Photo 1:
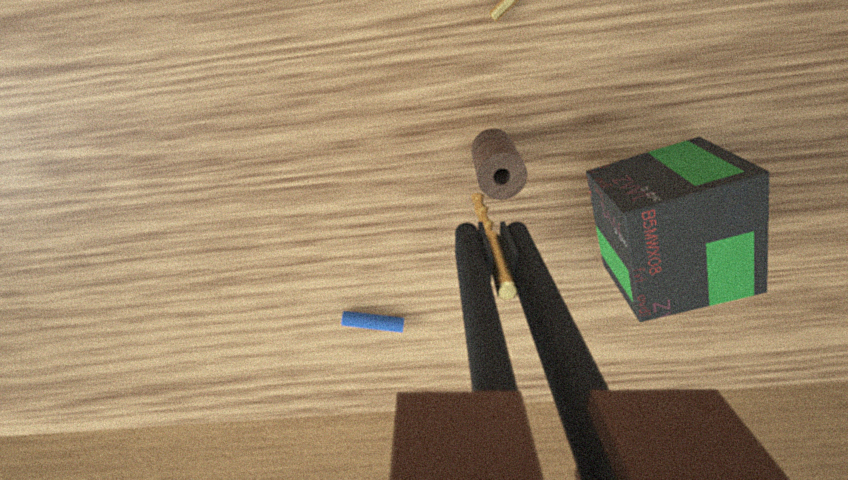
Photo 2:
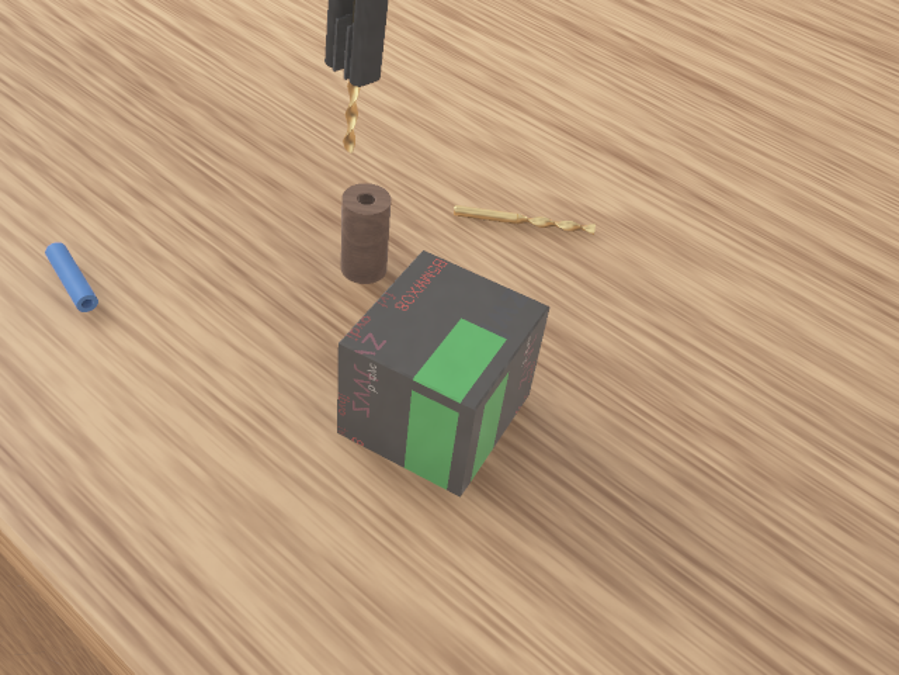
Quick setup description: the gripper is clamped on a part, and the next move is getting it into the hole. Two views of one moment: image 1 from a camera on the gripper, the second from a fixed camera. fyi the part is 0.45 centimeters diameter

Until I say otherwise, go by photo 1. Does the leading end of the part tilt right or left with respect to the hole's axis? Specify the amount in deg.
left, 2 degrees
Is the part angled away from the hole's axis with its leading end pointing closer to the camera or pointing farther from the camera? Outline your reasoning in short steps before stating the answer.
If it were straight, the part would be seen about 23° from end-on
It's seen about 21° from end-on
Its tail end leans 23 - 21 = 2° closer to the camera, so its leading end points farther from the camera
Answer: farther
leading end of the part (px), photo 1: [477, 195]
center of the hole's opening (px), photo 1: [502, 176]
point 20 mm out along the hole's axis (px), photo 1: [510, 198]
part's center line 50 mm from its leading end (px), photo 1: [501, 272]
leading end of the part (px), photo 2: [348, 149]
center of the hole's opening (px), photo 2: [366, 198]
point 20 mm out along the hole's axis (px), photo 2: [368, 153]
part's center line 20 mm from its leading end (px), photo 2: [352, 100]
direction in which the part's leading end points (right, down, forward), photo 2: [-0.14, 0.69, 0.71]
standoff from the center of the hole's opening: 15.9 mm
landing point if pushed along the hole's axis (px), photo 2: [347, 185]
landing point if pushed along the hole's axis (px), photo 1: [474, 178]
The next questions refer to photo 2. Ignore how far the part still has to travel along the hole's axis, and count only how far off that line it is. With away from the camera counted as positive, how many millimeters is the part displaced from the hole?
7.2 mm
